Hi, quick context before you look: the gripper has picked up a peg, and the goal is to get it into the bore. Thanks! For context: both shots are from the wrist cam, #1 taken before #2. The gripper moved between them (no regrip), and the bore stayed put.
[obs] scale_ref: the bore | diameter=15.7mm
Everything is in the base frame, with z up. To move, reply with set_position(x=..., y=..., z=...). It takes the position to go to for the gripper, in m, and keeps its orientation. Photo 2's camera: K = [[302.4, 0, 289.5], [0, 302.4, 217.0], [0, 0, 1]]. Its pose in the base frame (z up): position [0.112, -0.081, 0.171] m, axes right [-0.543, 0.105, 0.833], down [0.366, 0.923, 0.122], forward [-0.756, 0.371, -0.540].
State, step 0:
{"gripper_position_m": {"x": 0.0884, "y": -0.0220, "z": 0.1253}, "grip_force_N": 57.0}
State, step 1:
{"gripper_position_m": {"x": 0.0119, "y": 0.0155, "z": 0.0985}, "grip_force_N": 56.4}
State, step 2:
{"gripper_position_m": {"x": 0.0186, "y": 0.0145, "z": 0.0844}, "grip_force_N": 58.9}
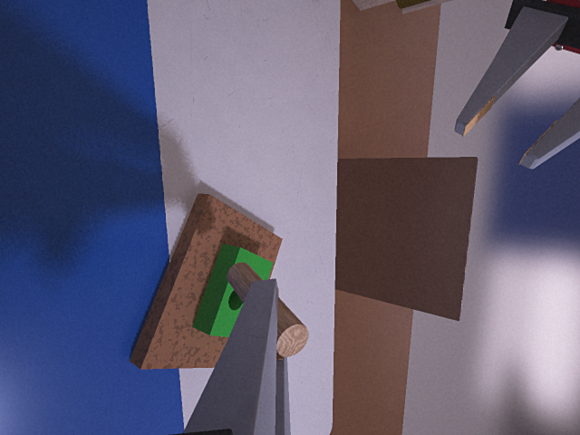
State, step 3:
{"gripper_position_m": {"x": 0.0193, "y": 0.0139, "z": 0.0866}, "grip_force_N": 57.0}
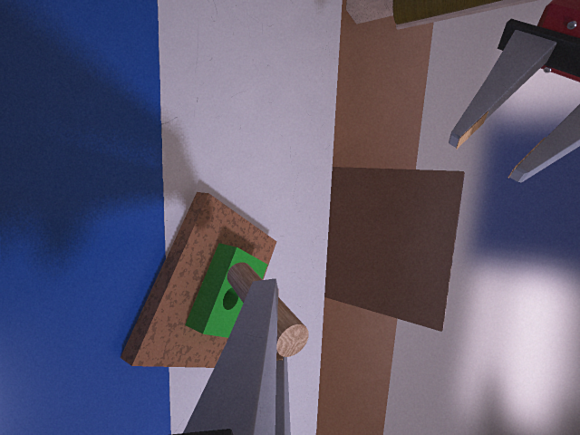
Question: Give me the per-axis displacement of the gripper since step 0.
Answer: {"x": -0.0691, "y": 0.0359, "z": -0.0387}
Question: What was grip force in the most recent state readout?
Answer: 57.0 N
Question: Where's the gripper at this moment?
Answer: {"x": 0.0193, "y": 0.0139, "z": 0.0866}
